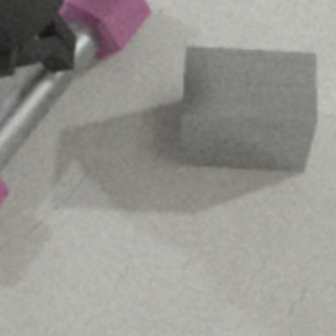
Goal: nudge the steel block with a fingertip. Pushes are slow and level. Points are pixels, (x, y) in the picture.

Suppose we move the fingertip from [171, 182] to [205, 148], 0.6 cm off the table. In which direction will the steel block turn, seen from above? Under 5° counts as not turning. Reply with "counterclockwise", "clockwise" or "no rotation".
clockwise
